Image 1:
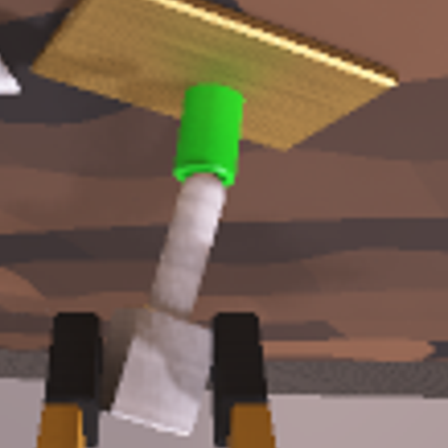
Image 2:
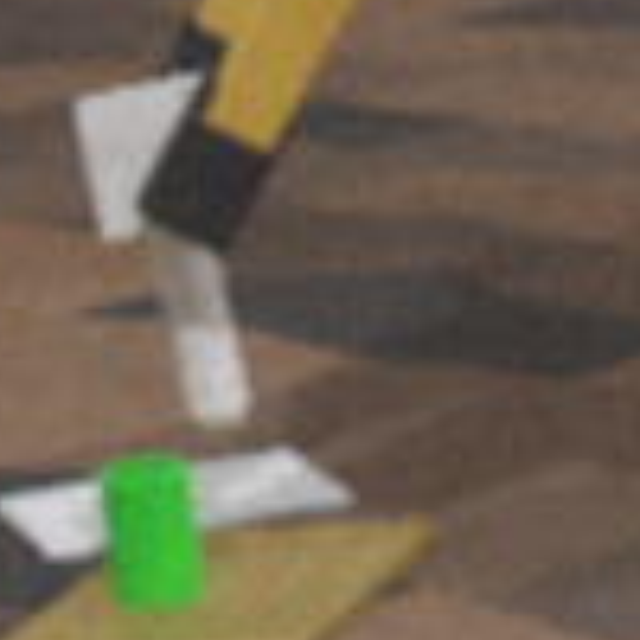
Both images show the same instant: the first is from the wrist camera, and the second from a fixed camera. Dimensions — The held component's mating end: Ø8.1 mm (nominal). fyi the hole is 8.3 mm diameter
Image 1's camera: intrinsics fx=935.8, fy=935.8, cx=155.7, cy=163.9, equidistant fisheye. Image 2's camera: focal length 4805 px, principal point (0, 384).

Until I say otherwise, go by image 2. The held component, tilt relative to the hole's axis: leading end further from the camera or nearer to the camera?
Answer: Nearer
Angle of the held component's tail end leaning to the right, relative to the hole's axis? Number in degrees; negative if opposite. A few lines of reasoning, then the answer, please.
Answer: Leading end at (223, 433)
30 mm back along its center line: (174, 210)
If it were straight, that would be at (195, 210)
The difference has a component of 20.6 px to the left
At about 7.64 px/mm, that's 20.6 / 7.64 = 2.7 mm
Its tail end leans asin(2.7 / 30) = 5° that way, so its leading end points to the right
So: -5
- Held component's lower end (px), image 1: (208, 173)
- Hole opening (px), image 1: (203, 177)
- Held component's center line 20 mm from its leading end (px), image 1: (178, 277)
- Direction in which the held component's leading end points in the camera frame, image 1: [0.28, -0.92, 0.27]
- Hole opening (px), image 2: (142, 468)
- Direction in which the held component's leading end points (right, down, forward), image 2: [0.22, 0.97, 0.05]
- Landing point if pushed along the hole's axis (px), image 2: (226, 457)
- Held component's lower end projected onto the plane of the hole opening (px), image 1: (210, 156)
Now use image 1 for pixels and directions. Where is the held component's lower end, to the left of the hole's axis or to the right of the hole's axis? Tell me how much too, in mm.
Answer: 0.7 mm right
